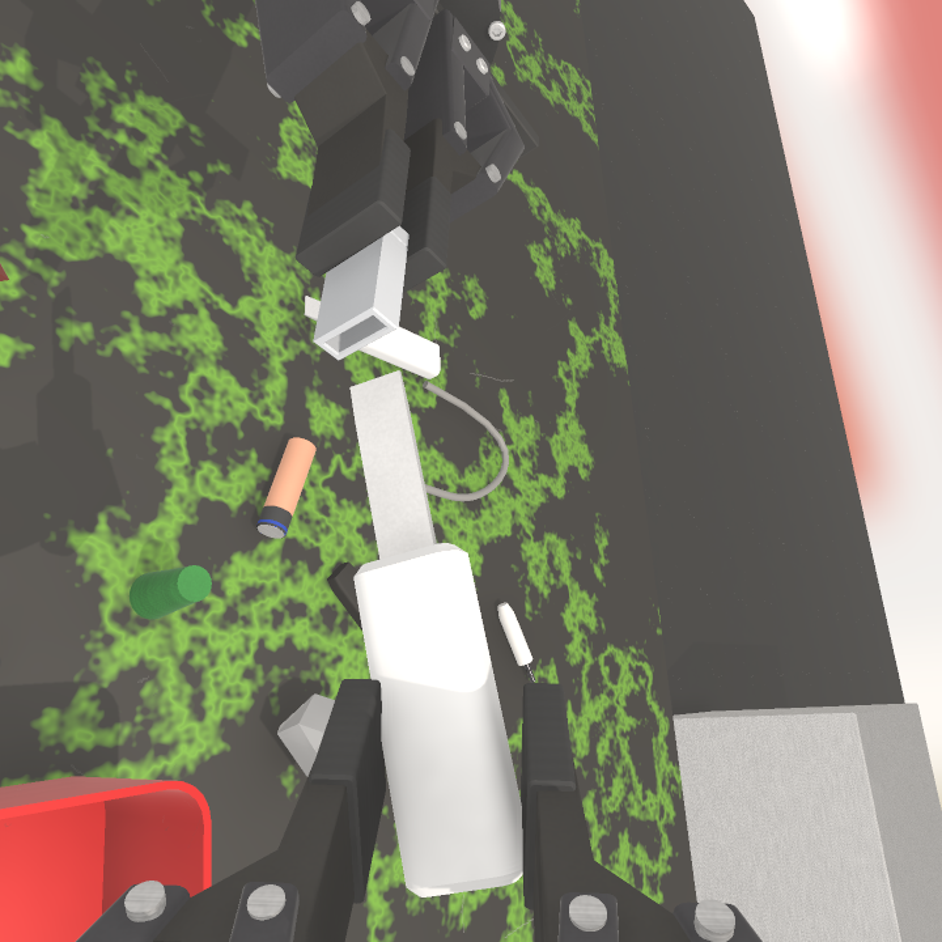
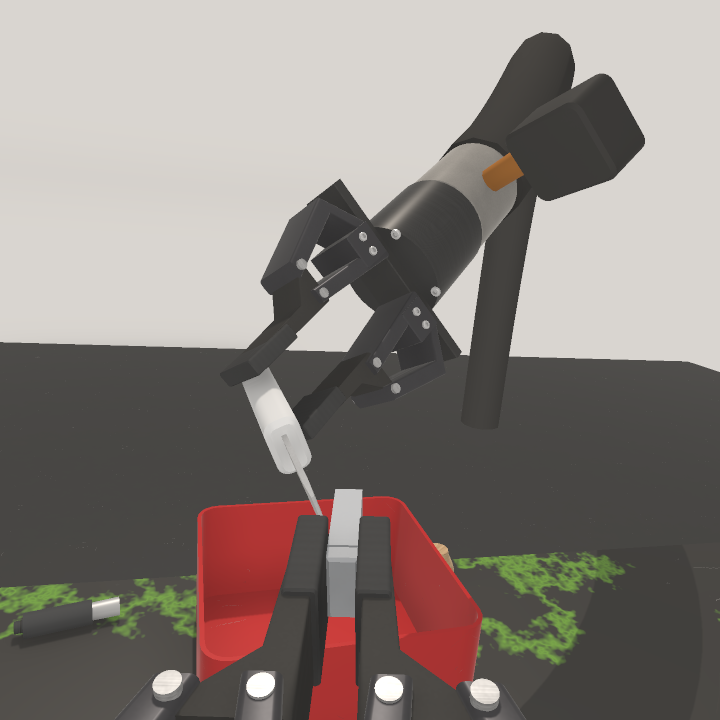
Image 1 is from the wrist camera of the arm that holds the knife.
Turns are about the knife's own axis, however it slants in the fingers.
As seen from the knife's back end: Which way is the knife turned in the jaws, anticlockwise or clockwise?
anticlockwise
